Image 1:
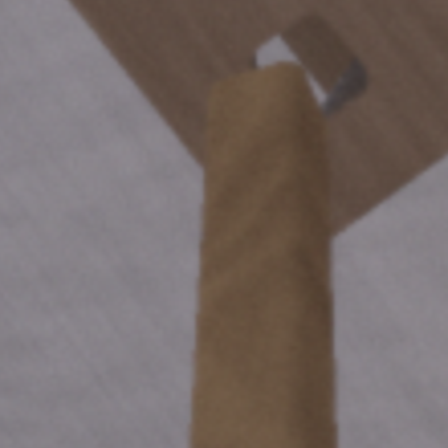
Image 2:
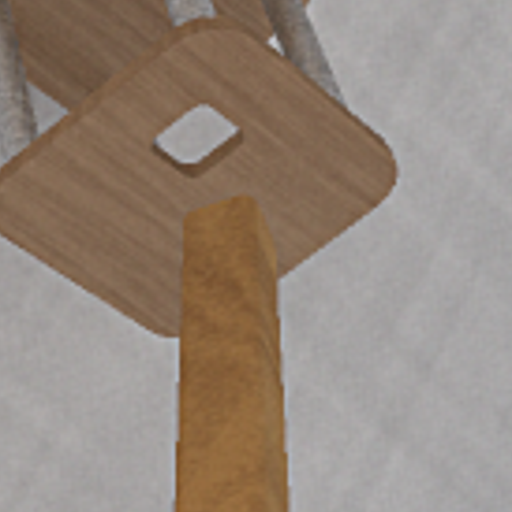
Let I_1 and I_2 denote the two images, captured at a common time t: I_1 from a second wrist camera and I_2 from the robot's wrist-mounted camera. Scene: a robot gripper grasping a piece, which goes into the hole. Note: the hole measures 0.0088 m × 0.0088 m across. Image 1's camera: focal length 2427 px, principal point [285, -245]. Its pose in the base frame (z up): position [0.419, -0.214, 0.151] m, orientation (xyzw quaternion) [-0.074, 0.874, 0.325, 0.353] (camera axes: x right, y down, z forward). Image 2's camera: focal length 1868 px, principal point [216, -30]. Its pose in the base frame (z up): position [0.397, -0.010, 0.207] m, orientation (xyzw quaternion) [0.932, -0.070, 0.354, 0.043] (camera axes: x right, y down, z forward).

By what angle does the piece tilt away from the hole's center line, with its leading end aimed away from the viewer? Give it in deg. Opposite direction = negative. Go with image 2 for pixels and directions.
16.7
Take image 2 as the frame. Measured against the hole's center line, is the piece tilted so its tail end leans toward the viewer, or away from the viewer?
Toward
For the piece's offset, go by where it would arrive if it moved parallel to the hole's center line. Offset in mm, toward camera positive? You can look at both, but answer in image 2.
-0.9 mm
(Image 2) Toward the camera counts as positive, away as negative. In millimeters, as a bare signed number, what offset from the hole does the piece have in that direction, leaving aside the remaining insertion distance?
-0.9
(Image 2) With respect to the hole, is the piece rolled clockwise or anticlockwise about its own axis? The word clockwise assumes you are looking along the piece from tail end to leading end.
Clockwise
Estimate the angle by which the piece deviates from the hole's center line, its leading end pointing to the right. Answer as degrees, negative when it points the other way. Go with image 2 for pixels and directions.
9.0
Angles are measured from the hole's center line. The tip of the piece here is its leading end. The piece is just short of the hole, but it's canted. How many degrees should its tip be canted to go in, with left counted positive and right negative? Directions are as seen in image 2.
+9.0°
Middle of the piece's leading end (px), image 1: [268, 110]
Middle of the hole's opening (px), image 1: [309, 72]
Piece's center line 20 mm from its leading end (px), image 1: [266, 248]
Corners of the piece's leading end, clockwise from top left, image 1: [202, 84], [298, 53], [333, 136], [239, 166]
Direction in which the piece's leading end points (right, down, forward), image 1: [0.00, -0.39, 0.92]
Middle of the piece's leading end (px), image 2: [229, 233]
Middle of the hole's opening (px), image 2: [197, 142]
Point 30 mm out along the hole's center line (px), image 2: [261, 334]
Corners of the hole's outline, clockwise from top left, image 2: [144, 146], [202, 100], [250, 137], [193, 182]
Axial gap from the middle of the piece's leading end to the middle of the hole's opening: 14.3 mm
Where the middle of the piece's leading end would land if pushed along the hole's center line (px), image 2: [201, 147]
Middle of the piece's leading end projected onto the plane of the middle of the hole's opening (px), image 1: [305, 63]
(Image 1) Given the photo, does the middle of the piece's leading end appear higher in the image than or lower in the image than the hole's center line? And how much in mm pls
Higher, 0.8 mm
